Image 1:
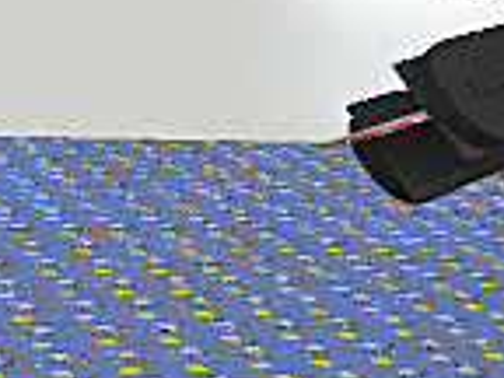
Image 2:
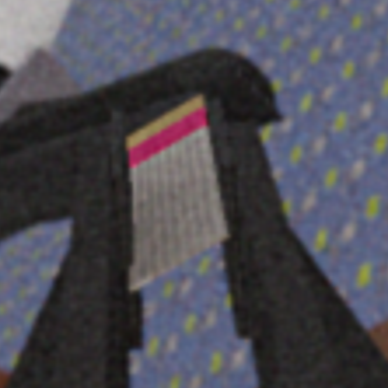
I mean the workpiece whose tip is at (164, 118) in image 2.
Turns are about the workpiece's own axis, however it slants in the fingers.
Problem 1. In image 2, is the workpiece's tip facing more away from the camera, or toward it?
away

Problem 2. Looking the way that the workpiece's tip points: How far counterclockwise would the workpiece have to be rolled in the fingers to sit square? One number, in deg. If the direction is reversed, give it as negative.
-26.0

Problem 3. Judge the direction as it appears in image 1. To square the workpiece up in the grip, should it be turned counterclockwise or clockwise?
counterclockwise

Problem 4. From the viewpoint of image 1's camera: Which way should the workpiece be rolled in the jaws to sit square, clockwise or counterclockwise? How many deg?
counterclockwise, 26.0 deg
